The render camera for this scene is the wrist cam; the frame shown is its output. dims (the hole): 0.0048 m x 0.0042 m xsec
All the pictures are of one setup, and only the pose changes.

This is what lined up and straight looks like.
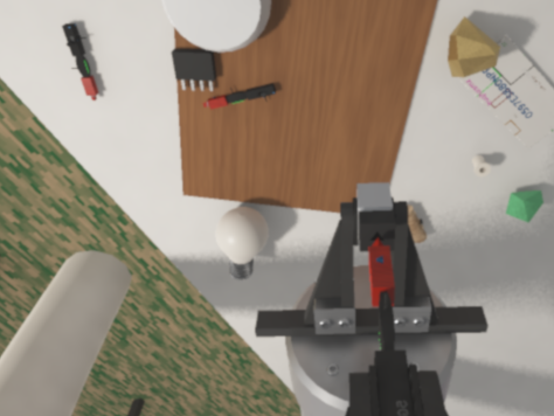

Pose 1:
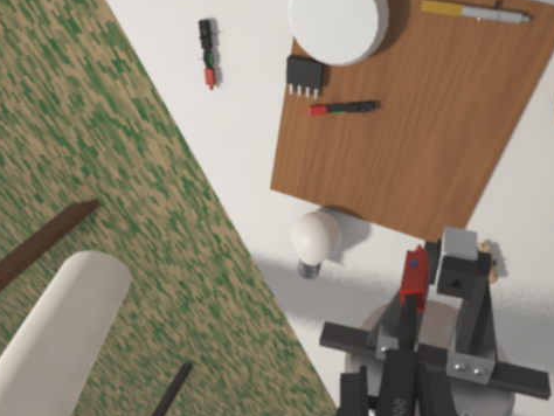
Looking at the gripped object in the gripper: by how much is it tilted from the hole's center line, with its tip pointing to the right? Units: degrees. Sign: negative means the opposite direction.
0.0
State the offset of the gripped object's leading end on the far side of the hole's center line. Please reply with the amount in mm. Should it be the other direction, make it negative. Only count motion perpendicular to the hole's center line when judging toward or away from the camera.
-15
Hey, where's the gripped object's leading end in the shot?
(419, 248)
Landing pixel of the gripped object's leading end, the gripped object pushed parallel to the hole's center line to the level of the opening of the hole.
(420, 246)
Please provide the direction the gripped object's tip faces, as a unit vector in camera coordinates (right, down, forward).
[0.23, -0.53, 0.81]
